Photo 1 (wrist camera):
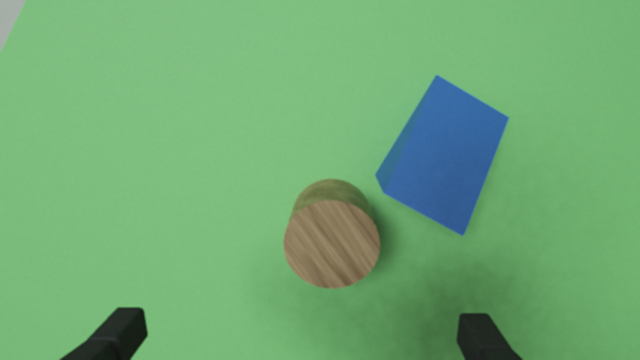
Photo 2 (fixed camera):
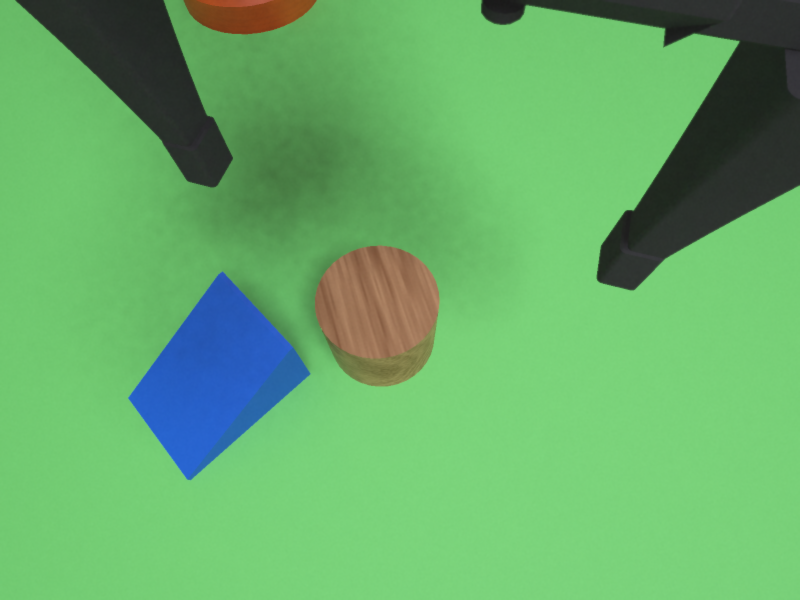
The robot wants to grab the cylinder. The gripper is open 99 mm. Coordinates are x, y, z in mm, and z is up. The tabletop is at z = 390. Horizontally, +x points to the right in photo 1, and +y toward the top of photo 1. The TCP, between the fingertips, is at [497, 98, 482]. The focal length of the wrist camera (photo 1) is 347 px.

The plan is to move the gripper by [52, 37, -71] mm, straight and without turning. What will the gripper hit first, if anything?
Nothing

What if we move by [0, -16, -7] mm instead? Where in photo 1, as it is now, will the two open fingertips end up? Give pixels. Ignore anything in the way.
[163, 346] and [445, 352]

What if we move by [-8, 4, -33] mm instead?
[168, 259] and [411, 262]

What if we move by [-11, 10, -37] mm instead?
[162, 241] and [400, 244]

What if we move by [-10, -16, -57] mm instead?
[190, 273] and [392, 276]

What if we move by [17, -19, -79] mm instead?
[255, 258] and [435, 260]
